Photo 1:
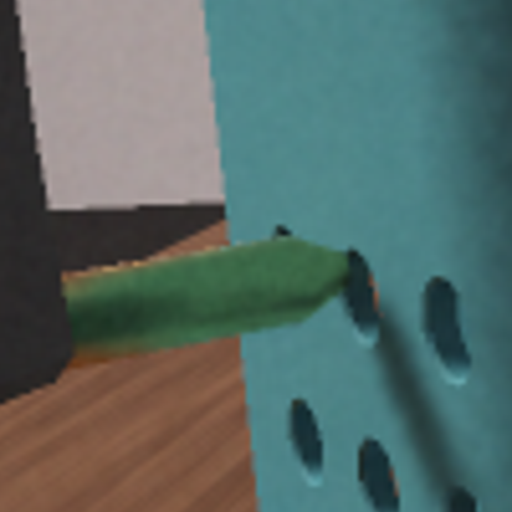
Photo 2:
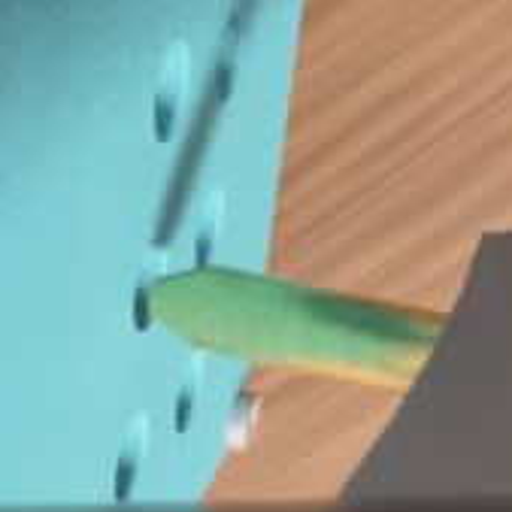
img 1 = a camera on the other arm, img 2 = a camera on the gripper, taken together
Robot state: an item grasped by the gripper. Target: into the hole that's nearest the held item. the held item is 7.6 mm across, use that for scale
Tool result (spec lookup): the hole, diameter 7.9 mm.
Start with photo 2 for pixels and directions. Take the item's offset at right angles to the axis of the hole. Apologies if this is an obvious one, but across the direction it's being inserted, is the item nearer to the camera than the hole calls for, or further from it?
nearer
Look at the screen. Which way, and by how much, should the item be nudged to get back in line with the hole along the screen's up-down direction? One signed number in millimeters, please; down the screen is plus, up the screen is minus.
-1.0 mm
